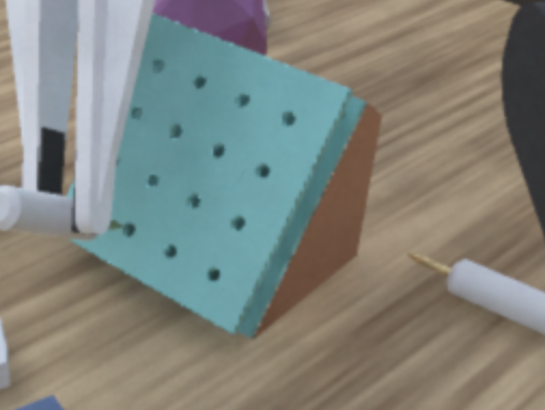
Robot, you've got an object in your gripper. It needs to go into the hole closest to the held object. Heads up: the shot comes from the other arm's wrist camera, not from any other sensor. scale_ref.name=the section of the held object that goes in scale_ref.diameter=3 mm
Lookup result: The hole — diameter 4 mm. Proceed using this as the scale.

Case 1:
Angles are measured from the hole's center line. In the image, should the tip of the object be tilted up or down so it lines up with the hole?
down
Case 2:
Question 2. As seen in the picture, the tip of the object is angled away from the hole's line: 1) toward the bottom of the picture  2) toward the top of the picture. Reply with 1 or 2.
2
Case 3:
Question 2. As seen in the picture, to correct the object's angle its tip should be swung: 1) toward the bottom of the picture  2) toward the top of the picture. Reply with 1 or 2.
1
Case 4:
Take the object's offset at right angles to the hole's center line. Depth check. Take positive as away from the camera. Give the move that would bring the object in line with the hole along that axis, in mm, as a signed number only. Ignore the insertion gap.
-2.5
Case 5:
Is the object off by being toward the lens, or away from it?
Away from the lens, 2.5 mm.
